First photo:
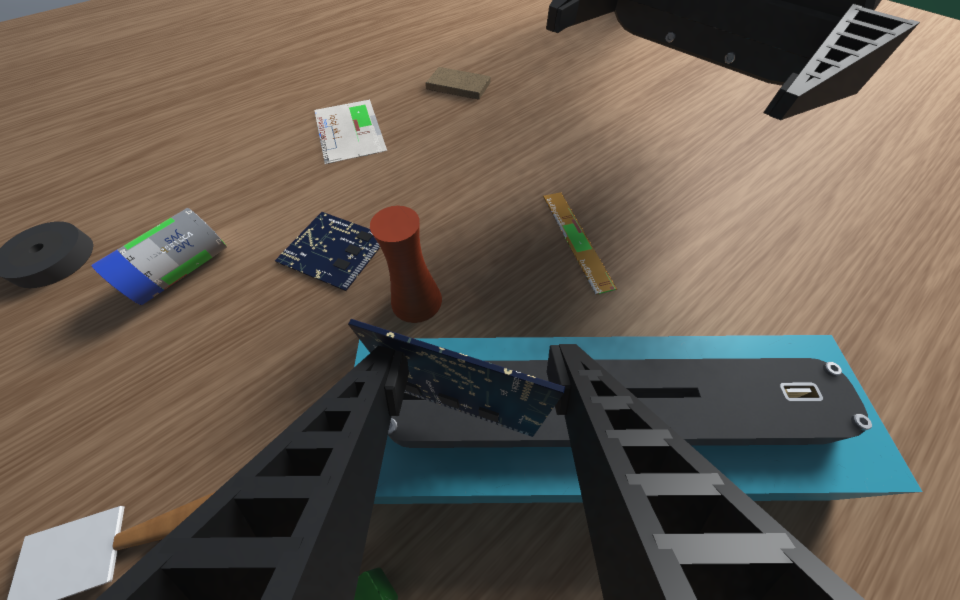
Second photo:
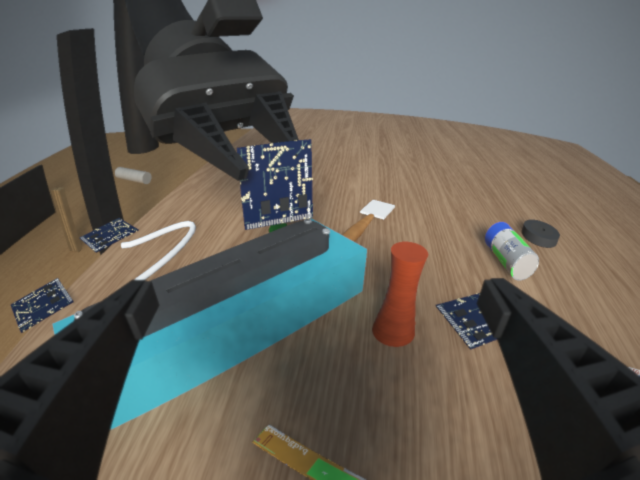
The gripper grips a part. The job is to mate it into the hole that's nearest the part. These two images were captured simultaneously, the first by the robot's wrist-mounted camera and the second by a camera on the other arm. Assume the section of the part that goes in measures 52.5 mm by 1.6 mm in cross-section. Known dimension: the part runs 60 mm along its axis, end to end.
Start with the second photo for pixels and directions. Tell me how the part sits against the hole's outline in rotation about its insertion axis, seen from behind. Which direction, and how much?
Clockwise, 19 degrees

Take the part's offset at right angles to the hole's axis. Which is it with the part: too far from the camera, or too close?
Too far from the camera, 7 mm.

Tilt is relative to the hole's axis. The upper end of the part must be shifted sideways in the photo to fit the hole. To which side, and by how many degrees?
Right, 2°

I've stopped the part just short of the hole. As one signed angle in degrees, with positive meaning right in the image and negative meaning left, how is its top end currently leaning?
-2°

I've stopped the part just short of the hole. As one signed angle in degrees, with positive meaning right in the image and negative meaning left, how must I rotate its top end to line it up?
2°

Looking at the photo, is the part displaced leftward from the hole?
Yes

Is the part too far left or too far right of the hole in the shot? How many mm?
Left, 7 mm

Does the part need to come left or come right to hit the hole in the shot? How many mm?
Right, 7 mm

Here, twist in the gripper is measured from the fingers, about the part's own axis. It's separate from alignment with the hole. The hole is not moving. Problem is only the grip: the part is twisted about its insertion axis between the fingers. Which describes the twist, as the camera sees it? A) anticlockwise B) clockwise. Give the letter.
B

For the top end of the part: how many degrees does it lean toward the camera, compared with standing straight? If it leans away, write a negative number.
-3°

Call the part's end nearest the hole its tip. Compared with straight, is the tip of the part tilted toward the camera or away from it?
The tip is tilted 3° toward the camera.

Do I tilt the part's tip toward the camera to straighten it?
No.
